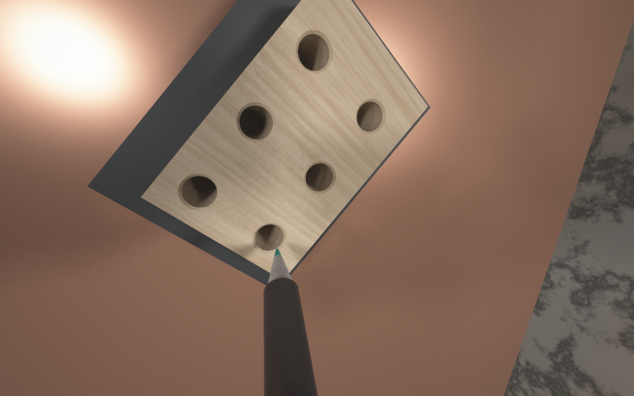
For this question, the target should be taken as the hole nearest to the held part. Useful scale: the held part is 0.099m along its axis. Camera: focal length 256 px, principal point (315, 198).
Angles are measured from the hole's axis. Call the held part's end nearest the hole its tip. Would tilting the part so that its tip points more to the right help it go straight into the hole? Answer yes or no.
no
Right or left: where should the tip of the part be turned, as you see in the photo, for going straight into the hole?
left
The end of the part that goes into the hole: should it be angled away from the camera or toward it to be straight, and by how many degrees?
Away from the camera, 4°
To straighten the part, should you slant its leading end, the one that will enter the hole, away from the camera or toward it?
away
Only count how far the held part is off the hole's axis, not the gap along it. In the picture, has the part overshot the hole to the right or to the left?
It has overshot to the right.
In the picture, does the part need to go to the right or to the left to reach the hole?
It needs to go to the left.
